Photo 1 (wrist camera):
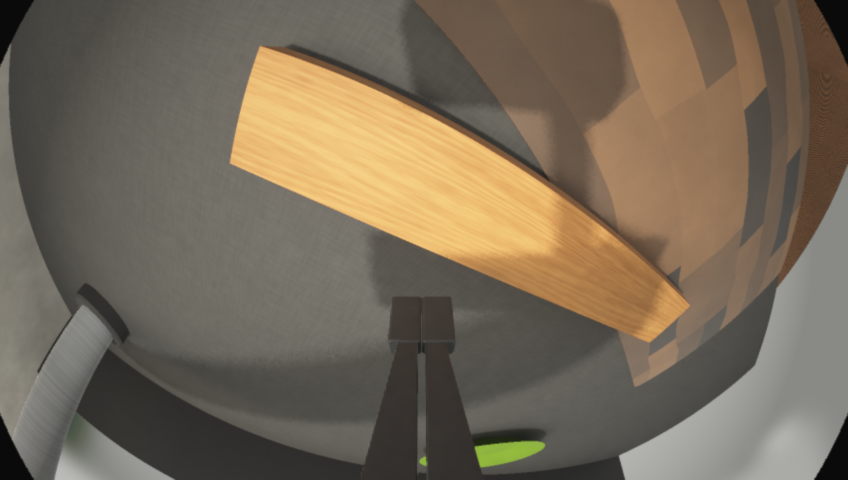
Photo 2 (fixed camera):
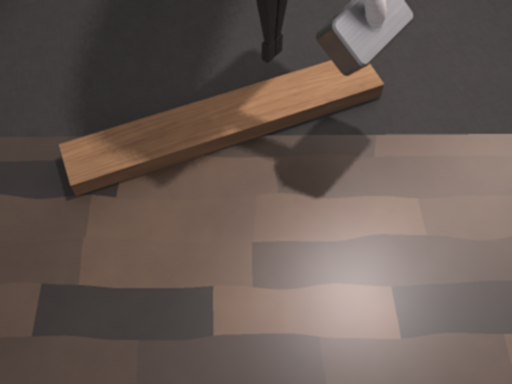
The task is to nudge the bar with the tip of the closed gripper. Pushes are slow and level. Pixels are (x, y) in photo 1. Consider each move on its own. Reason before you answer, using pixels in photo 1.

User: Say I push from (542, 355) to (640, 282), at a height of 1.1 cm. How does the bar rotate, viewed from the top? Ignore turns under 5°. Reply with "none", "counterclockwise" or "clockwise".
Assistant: Center of mass: (560, 251)
Looking along the push, its line passes 6.0 cm right of the center of mass.
Pushing on the right turns it counterclockwise.
Answer: counterclockwise

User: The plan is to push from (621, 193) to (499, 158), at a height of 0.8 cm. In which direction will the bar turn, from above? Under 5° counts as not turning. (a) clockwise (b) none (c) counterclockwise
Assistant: Center of mass: (560, 251)
Looking along the push, its line passes 3.4 cm right of the center of mass.
The fingertip meets that side 72° from head-on, so it slides along it, and the force ends up near the center of mass.
Answer: b

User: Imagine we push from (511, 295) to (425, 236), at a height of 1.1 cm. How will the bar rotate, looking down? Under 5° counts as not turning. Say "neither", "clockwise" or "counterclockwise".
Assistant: Center of mass: (560, 251)
Looking along the push, its line passes 3.0 cm left of the center of mass.
The fingertip meets that side 79° from head-on, so it slides along it, and the force ends up near the center of mass.
Answer: neither

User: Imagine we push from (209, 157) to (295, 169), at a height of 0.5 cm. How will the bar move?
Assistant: Center of mass: (560, 251)
Looking along the push, its line passes 1.1 cm left of the center of mass.
The fingertip meets that side 54° from head-on, so it slides along it, and the force ends up near the center of mass.
Answer: It slides along with almost no turn.
